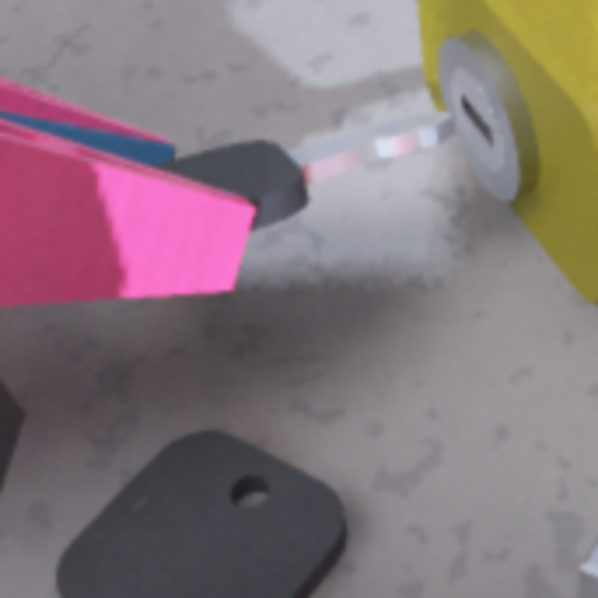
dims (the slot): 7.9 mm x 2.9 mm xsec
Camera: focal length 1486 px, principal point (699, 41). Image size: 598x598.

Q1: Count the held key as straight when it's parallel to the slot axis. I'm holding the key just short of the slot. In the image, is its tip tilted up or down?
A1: Down
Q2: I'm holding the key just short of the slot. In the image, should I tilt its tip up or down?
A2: Up
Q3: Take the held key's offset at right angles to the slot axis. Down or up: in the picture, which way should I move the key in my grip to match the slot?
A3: down
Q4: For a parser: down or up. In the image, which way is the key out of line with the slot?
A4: up
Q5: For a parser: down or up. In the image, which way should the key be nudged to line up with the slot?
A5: down
